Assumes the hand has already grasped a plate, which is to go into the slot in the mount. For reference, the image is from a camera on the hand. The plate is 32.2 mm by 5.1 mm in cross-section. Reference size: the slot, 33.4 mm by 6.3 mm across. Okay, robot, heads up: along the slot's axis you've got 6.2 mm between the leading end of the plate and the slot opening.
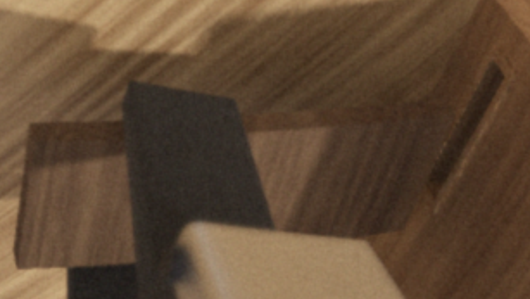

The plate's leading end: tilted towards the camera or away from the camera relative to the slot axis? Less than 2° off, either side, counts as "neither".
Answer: Away
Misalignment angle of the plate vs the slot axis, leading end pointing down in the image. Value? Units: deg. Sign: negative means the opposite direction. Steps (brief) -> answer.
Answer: Leading end at (424, 167)
50 mm back along its center line: (206, 190)
If it were straight, that would be at (204, 140)
The difference has a component of 48.4 px down in the image
At about 5.24 px/mm, that's 48.4 / 5.24 = 9.2 mm
Its back end leans asin(9.2 / 50) = 11° that way, so its leading end points up in the image
Final answer: -11
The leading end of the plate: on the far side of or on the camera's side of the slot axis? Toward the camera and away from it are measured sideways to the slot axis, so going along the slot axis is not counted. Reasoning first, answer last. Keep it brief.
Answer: Leading end at (424, 167), slot at (462, 131)
Gap along the axis ≈ 6.2 mm
Pushed straight in, it lands at (447, 169)
Its miss has a component of 9.0 px away from the camera
Scale that way ≈ 2.6 px/mm
Offset = 9.0 / 2.6 = 3.5 mm
Final answer: Far side
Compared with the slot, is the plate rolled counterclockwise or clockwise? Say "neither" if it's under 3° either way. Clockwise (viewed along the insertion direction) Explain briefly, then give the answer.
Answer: Across its leading end, its midline runs from (399, 221) to (450, 106)
Matched to the slot, that would run from (398, 221) to (451, 107)
So it's rolled about 1° counterclockwise
Final answer: neither
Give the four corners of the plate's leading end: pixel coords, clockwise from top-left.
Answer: (444, 98), (457, 114), (404, 229), (394, 214)
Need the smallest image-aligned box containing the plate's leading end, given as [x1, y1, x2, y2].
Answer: [394, 98, 457, 229]
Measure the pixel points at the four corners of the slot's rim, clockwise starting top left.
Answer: (491, 58), (504, 76), (432, 199), (423, 180)
